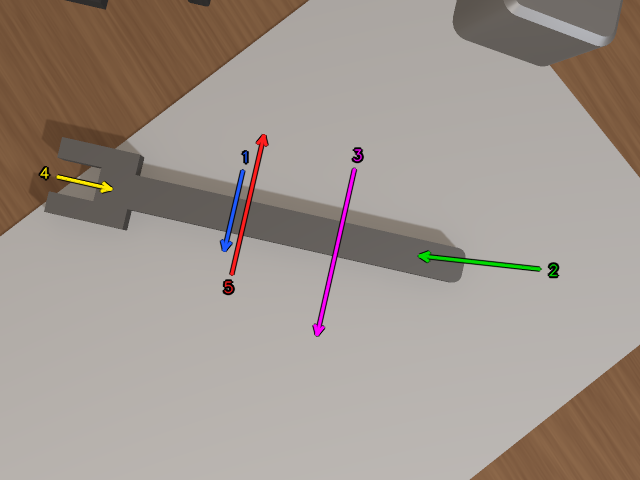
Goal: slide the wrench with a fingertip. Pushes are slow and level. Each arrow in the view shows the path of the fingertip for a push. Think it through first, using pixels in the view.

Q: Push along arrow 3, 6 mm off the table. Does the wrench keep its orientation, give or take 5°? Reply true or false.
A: Center of mass: (239, 217)
Path: (354, 169) to (317, 334)
Looking along the push, its line passes 58 mm left of the center of mass.
Pushing on the left turns it clockwise.
Answer: false
